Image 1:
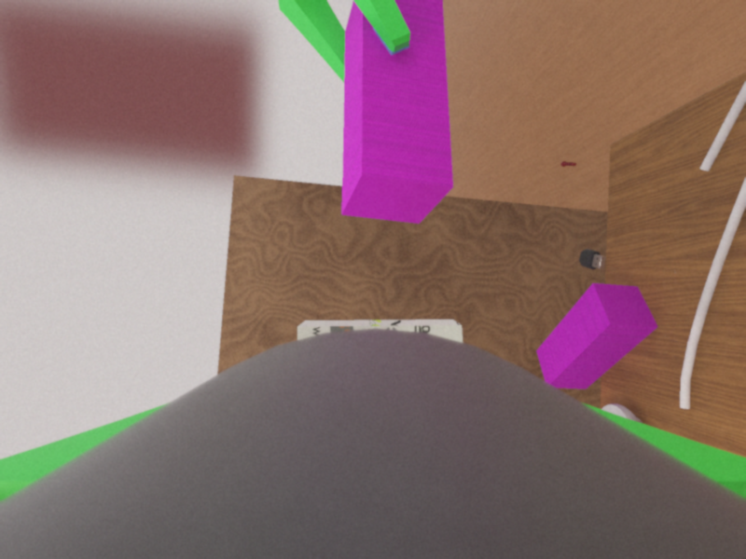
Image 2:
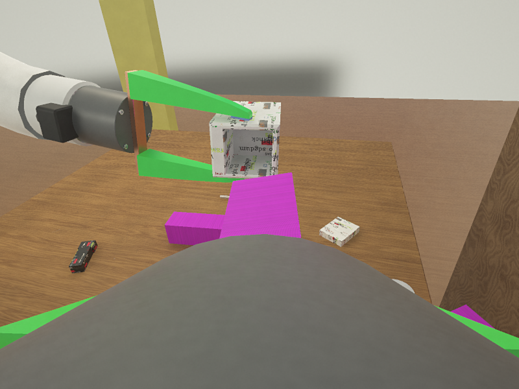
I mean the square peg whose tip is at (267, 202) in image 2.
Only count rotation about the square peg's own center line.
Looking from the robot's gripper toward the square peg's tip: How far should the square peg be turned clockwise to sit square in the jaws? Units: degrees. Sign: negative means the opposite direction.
+11
